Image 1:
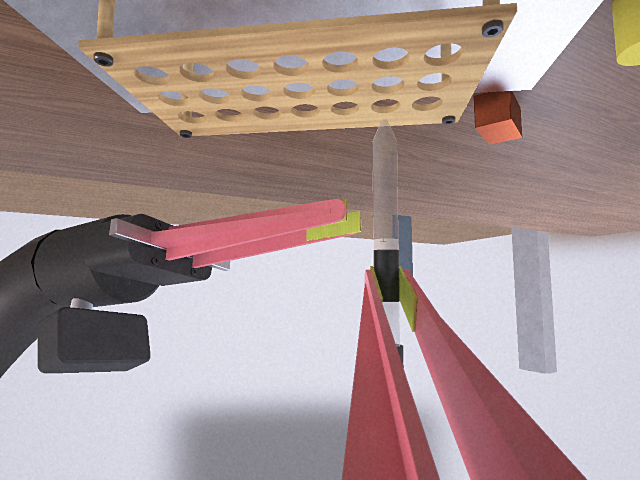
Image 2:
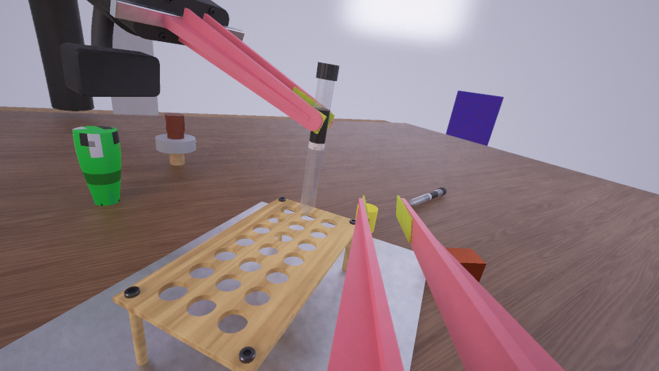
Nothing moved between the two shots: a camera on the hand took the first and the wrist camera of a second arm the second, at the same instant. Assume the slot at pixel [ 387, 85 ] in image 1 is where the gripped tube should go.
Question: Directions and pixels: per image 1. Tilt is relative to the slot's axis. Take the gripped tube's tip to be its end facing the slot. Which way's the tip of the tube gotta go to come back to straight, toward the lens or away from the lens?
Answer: Away
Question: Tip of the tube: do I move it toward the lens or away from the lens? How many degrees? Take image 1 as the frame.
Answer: Away from the lens, 2.1°
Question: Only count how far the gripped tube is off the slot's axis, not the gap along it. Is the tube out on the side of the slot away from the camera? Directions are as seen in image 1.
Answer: Yes
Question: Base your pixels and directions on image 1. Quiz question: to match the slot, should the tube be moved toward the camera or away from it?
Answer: Toward it
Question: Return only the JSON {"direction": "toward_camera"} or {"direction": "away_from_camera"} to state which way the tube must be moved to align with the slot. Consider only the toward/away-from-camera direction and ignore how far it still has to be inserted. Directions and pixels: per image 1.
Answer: {"direction": "toward_camera"}
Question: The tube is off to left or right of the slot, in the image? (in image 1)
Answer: Left
